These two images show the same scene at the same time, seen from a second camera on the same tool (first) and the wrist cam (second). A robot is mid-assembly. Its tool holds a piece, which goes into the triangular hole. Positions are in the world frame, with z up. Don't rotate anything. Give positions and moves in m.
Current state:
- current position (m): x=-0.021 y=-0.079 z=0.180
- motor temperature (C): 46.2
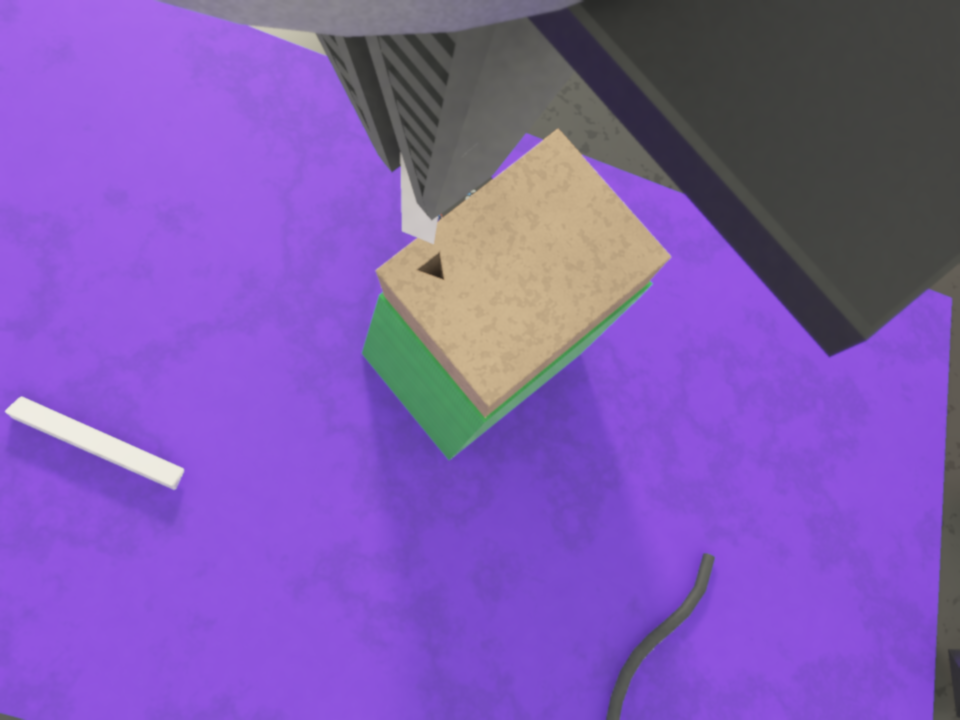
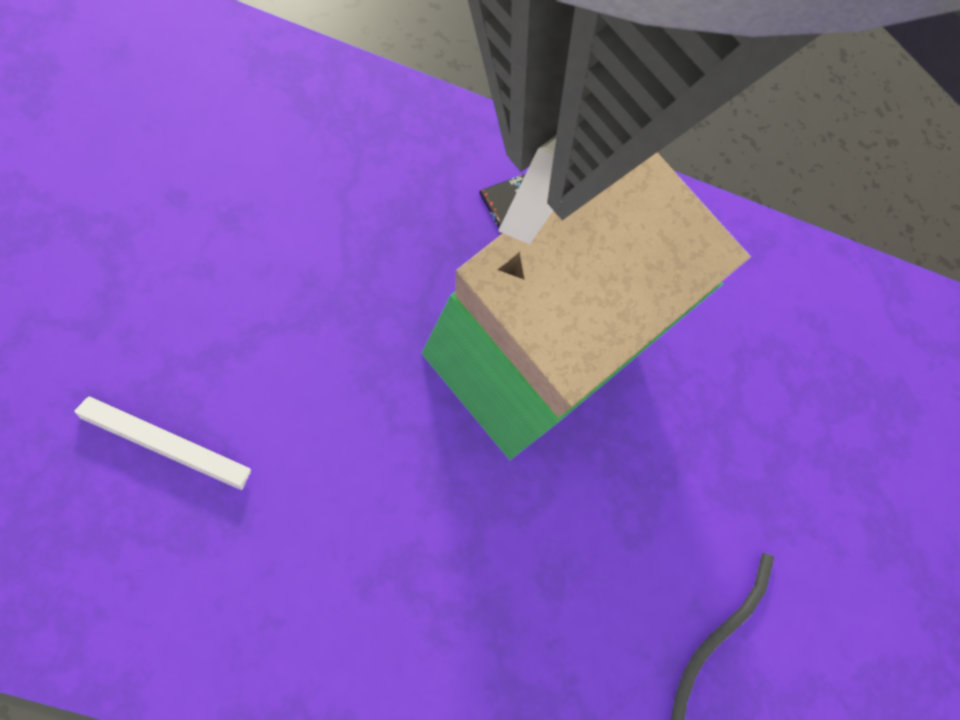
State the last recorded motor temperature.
46.2 C
